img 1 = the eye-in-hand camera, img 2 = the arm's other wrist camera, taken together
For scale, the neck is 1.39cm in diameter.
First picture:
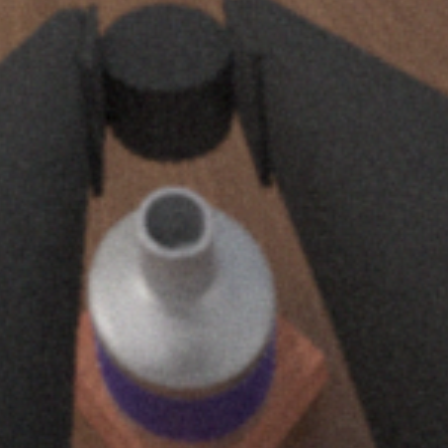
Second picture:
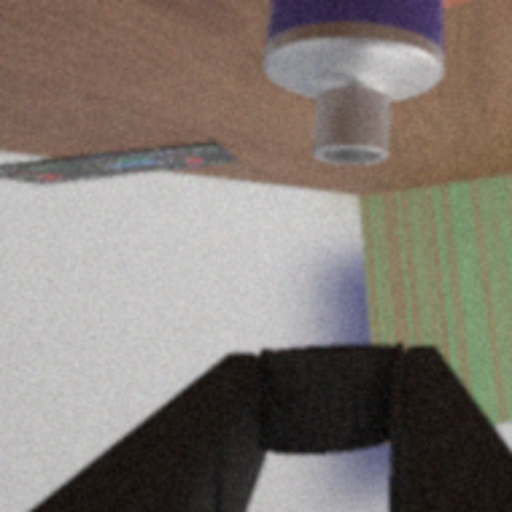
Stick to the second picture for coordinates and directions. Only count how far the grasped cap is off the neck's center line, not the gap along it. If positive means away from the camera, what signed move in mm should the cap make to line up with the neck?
+6.7 mm

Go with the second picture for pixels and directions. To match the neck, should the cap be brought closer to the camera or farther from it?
Farther

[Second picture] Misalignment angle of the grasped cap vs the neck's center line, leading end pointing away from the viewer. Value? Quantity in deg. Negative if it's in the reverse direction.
-3.2

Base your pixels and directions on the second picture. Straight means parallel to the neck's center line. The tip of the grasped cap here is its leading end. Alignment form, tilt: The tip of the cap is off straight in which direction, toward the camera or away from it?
The tip is off straight by 3.2° toward the camera.
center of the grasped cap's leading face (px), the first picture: (169, 112)
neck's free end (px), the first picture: (174, 220)
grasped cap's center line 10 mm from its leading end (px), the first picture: (165, 59)
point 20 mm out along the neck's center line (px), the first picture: (168, 137)
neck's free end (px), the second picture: (350, 156)
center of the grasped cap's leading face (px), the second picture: (332, 348)
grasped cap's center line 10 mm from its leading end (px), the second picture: (328, 419)
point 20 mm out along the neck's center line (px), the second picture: (343, 268)
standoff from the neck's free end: 32.6 mm
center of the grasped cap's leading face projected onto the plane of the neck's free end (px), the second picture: (345, 147)
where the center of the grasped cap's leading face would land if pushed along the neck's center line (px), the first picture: (180, 256)
